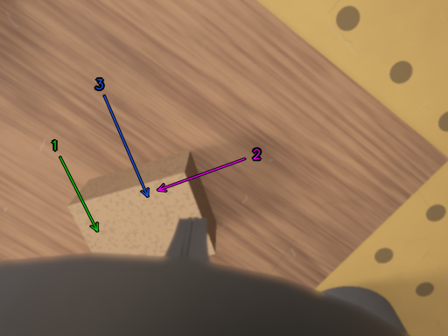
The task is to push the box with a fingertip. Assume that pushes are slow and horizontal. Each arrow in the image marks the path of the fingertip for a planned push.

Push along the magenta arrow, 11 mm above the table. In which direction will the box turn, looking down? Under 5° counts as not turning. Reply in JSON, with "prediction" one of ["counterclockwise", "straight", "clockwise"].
{"prediction": "counterclockwise"}
